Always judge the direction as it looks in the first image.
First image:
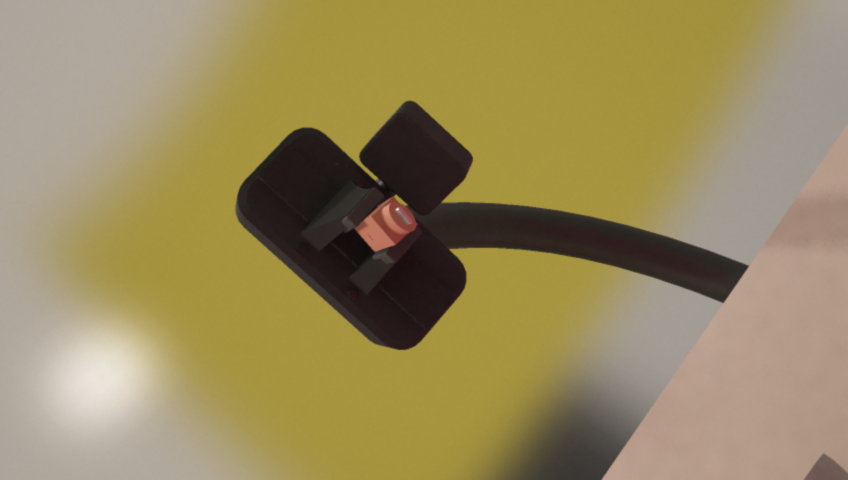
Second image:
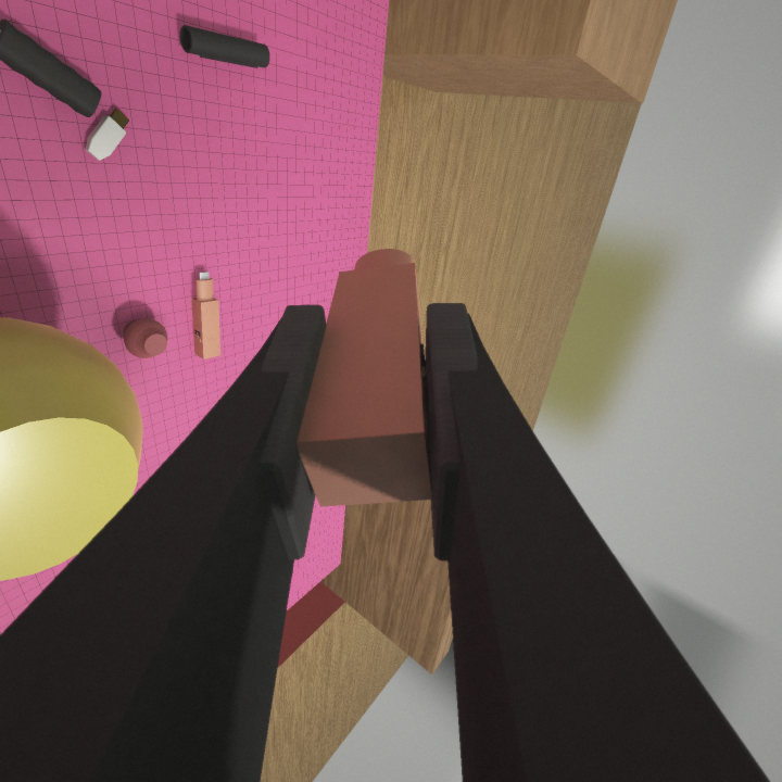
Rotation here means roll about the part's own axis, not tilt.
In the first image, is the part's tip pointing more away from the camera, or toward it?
toward
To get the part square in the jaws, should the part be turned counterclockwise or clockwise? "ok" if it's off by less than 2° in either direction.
counterclockwise
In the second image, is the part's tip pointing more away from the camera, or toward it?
away
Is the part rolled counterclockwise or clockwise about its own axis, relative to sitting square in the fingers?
clockwise
